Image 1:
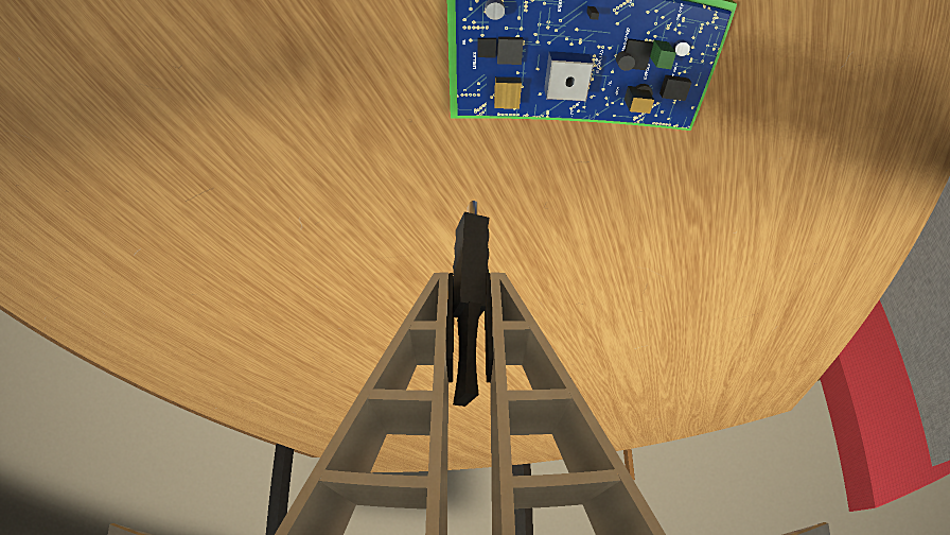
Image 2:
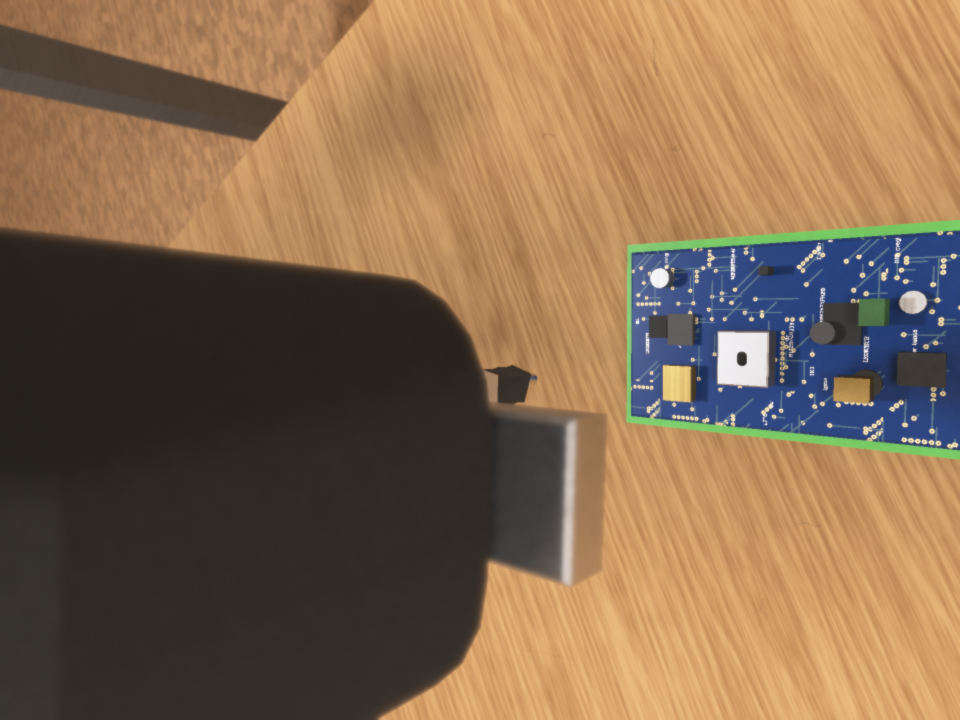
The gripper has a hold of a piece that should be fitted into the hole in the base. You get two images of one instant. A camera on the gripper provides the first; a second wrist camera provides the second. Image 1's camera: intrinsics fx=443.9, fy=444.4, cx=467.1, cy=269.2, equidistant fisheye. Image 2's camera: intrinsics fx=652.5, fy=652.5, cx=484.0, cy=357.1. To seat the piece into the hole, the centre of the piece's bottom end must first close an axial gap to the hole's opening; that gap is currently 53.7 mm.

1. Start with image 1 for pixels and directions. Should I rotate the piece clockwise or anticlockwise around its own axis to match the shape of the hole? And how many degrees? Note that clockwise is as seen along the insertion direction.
anticlockwise, 18°

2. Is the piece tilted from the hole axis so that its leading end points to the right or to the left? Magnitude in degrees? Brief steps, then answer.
Leading end at (472, 205)
30 mm back along its center line: (468, 317)
If it were straight, that would be at (473, 316)
The difference has a component of 5.5 px to the left
At about 4.93 px/mm, that's 5.5 / 4.93 = 1.1 mm
Its back end leans asin(1.1 / 30) = 2° that way, so its leading end points to the right
=> right, 2°

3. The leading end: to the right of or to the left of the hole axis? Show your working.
Leading end at (472, 205), hole at (570, 82)
Gap along the axis ≈ 53.7 mm
Pushed straight in, it lands at (471, 86)
Its miss has a component of 98.2 px to the left
Scale that way ≈ 3.07 px/mm
Offset = 98.2 / 3.07 = 32.0 mm
=> left

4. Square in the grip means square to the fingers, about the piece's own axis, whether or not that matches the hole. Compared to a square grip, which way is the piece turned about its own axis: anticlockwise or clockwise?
clockwise

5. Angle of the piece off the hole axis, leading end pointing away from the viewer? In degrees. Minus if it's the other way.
0
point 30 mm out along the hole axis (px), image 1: (588, 138)
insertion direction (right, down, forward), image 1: [0.00, -0.82, 0.57]
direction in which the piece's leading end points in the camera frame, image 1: [0.03, -0.83, 0.56]
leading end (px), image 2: (533, 380)
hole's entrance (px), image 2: (741, 358)
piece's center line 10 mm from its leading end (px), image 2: (507, 385)
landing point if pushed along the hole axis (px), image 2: (634, 363)
